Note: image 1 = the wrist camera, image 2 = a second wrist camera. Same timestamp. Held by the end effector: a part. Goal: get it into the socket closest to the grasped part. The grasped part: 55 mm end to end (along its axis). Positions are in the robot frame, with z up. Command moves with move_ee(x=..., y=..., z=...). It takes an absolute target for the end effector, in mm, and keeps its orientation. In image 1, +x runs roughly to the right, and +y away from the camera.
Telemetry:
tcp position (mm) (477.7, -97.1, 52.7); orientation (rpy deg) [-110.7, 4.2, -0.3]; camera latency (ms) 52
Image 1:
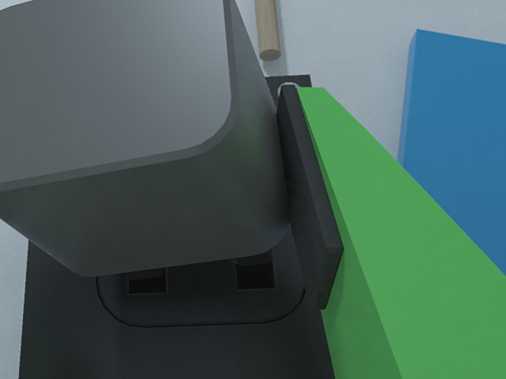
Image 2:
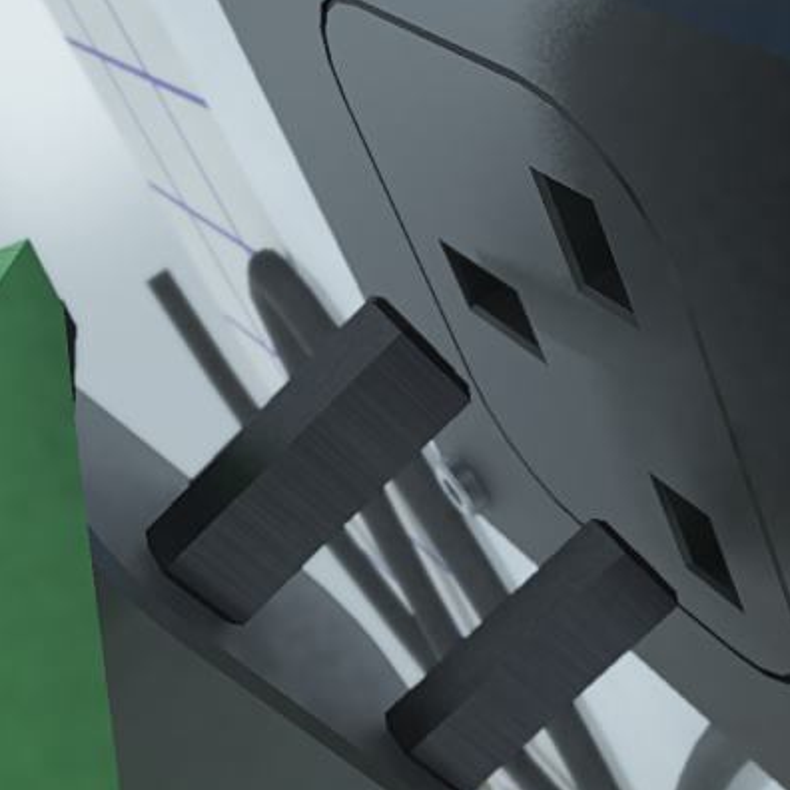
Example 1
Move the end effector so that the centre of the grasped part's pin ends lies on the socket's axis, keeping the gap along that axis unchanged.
move_ee(x=477.6, y=-98.5, z=52.7)
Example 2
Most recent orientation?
[-110.7, 4.2, -0.3]
